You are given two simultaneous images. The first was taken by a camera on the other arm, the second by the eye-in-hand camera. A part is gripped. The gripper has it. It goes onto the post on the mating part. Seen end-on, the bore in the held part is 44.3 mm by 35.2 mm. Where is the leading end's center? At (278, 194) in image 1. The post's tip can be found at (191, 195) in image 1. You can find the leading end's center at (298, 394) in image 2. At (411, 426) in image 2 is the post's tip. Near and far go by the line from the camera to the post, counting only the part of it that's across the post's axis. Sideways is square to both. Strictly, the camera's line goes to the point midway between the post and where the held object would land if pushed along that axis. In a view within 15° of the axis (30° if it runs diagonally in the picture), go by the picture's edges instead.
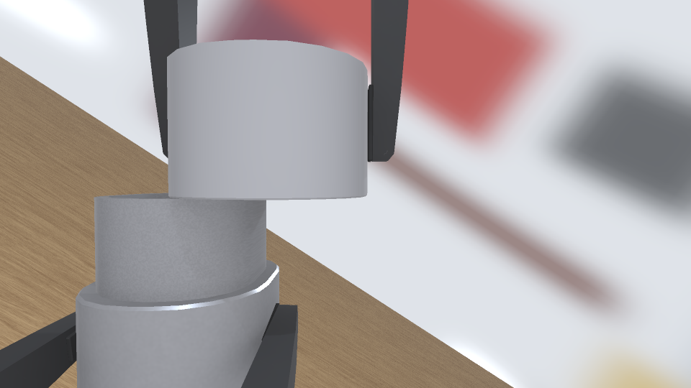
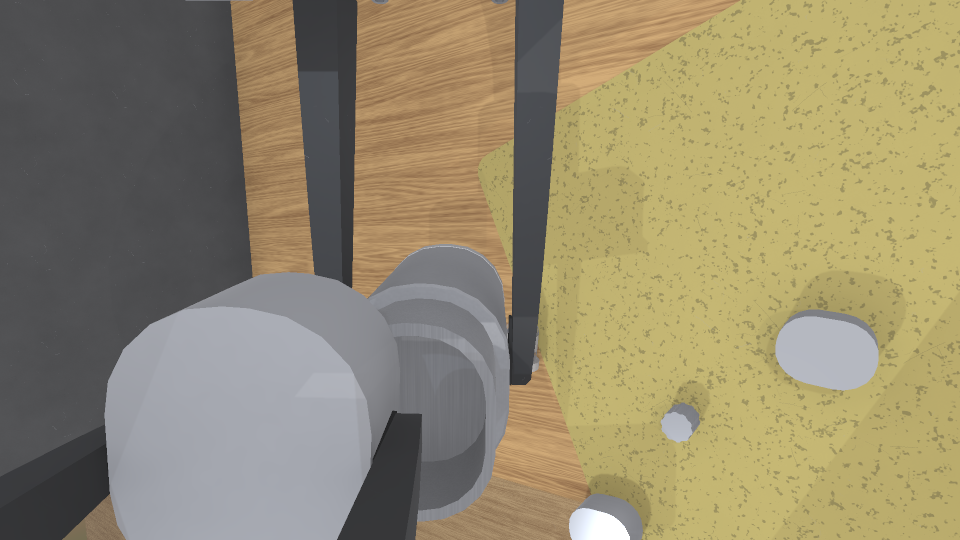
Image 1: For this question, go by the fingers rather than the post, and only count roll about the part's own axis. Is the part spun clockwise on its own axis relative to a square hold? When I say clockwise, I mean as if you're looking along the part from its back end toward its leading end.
Yes

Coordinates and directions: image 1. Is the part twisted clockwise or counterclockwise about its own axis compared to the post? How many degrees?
3° clockwise

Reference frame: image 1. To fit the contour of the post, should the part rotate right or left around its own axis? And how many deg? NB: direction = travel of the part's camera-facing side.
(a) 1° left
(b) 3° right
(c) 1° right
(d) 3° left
b

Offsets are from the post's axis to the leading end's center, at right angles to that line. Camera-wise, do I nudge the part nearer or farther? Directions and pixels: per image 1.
farther
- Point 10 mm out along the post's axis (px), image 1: (190, 153)
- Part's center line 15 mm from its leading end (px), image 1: (278, 128)
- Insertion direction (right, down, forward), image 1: [0.00, 1.00, 0.03]
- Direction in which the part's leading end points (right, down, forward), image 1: [0.00, 1.00, 0.03]
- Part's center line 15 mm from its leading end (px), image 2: (267, 430)
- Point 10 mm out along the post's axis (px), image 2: (403, 452)
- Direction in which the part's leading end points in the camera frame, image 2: [0.03, -0.19, 0.98]
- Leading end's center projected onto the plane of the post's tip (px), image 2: (299, 393)
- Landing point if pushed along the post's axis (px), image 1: (278, 196)
